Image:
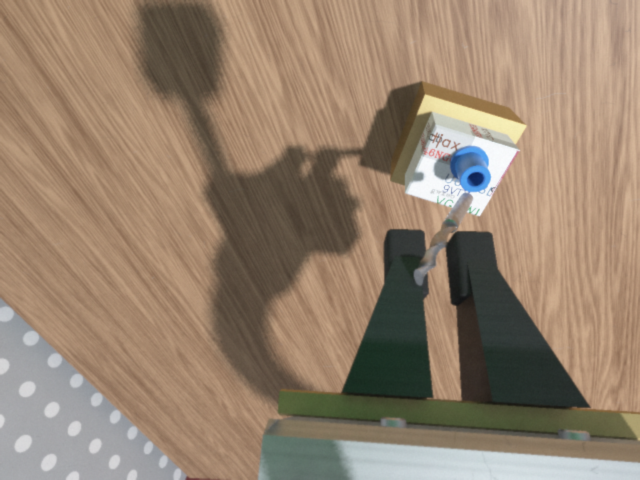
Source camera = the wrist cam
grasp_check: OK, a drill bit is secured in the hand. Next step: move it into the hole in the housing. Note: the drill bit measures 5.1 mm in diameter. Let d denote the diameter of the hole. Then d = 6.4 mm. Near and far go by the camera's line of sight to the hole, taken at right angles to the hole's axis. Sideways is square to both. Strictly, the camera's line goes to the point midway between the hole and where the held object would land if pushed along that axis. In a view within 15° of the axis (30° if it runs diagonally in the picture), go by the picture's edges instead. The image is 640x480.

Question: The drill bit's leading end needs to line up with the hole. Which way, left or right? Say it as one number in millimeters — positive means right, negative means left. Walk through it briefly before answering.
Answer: Leading end at (466, 198), hole at (475, 179)
Gap along the axis ≈ 11.6 mm
Pushed straight in, it lands at (462, 185)
Its miss has a component of 14.1 px left
Scale that way ≈ 2.69 px/mm
Offset = 14.1 / 2.69 = 5.2 mm
Answer: 5.2
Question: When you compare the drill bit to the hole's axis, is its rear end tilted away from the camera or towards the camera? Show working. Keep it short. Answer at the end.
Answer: Leading end at (466, 198)
50 mm back along its center line: (428, 260)
If it were straight, that would be at (493, 281)
The difference has a component of 30.4 px towards the camera
At about 2.88 px/mm, that's 30.4 / 2.88 = 10.6 mm
Its rear end leans asin(10.6 / 50) = 12° that way, so its leading end points away from the camera
Answer: Towards
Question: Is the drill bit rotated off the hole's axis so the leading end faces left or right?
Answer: Right
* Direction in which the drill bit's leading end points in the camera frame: [0.52, -0.44, 0.73]
